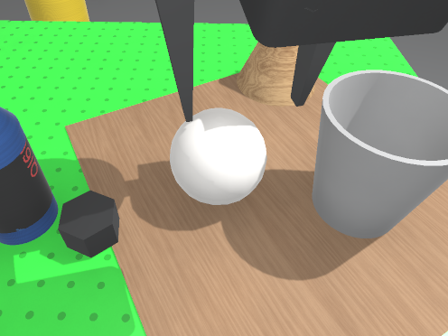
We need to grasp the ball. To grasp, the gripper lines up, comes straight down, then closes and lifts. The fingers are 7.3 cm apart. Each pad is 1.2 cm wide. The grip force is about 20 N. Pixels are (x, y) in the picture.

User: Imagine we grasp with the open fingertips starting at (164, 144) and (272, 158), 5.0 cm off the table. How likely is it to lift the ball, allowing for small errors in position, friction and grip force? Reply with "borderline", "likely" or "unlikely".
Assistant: borderline
